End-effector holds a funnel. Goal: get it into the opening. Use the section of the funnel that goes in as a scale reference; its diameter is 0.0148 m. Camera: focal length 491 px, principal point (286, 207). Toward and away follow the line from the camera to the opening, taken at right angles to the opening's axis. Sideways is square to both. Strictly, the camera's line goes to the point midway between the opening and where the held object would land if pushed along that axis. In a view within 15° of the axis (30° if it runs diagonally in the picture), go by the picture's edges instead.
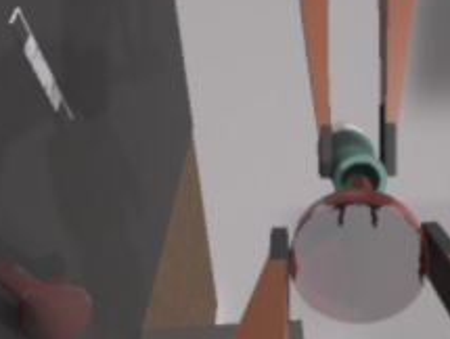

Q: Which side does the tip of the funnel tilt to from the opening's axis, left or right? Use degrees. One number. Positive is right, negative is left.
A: +8

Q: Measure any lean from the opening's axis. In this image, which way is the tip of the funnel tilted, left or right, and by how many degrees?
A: Right, 8 degrees
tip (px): (357, 187)
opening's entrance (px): (360, 181)
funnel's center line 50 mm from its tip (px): (357, 233)
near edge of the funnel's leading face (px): (351, 176)
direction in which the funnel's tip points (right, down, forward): [0.13, -0.36, 0.92]
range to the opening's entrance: 22.8 cm
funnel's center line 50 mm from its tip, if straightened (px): (377, 226)
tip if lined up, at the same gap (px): (363, 186)
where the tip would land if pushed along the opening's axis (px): (355, 182)
